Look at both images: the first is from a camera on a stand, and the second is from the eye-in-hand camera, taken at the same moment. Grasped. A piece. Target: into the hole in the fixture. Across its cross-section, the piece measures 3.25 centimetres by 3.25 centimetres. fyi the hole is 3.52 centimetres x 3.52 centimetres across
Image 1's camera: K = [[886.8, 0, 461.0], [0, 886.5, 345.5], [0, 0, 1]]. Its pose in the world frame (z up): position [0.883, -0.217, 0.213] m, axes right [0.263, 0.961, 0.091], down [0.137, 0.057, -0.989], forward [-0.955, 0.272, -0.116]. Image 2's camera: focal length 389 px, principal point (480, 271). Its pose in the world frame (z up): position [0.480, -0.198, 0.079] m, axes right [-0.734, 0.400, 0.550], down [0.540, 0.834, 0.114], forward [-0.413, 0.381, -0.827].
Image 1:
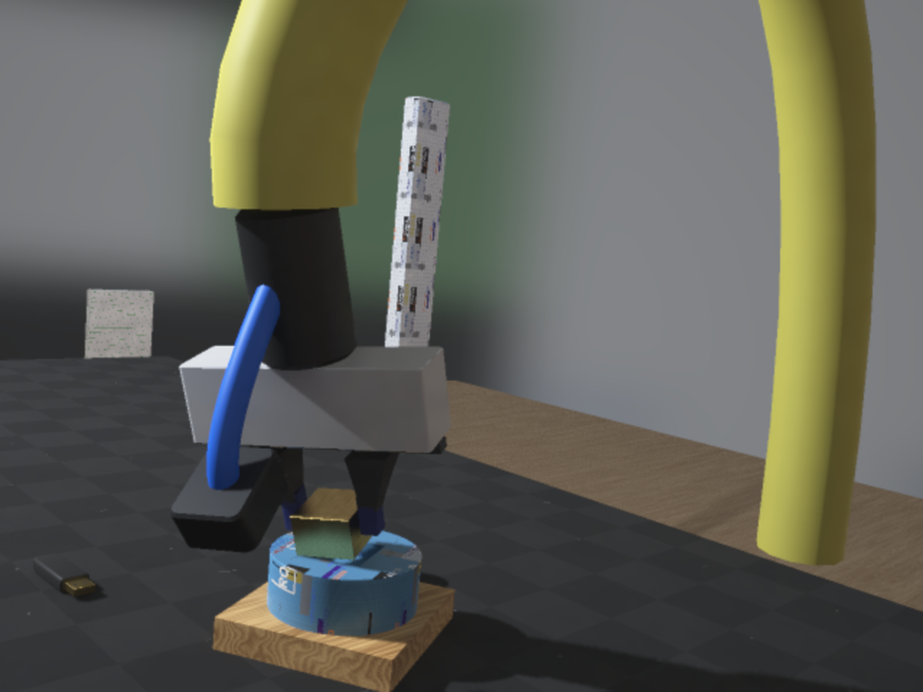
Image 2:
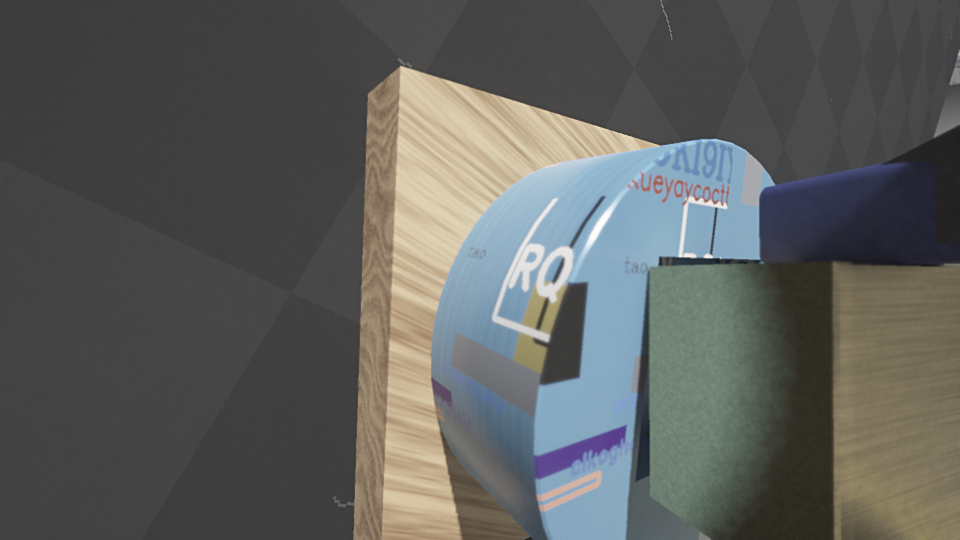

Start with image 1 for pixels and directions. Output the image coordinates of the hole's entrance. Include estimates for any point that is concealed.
(341, 549)
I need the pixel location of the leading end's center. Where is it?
(338, 541)
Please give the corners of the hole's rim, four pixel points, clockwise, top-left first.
(296, 553), (326, 534), (385, 546), (358, 566)
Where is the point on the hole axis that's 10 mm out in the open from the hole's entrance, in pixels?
(343, 531)
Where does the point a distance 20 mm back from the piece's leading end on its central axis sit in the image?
(333, 507)
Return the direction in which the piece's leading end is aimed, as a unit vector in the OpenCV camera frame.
[0.09, 0.95, 0.29]
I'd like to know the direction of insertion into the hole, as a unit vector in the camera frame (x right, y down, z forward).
[-0.09, 0.99, 0.12]
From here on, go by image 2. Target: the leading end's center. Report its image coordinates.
(729, 371)
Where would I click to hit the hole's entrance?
(706, 358)
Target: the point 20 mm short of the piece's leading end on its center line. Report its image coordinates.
(902, 413)
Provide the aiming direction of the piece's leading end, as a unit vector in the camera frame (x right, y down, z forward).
[-0.35, 0.01, 0.94]
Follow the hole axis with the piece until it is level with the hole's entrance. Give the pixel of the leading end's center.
(693, 360)
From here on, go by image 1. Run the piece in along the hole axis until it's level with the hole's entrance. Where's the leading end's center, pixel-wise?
(337, 552)
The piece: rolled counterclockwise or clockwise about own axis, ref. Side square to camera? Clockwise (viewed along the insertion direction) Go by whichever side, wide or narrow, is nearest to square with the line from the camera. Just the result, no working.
clockwise
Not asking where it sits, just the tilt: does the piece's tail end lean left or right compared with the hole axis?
left
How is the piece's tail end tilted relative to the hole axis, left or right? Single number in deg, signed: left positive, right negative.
12
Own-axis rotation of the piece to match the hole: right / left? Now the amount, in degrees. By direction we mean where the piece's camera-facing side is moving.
0°
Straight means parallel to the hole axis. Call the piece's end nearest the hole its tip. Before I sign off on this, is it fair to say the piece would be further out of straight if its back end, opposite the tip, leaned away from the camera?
No
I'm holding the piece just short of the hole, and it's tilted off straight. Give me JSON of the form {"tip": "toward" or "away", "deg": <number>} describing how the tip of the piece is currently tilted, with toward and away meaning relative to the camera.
{"tip": "away", "deg": 9}
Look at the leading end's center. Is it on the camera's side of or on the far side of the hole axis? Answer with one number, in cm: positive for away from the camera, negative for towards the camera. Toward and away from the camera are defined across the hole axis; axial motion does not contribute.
-0.4
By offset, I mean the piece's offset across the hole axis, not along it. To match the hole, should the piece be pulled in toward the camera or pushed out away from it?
Pushed out
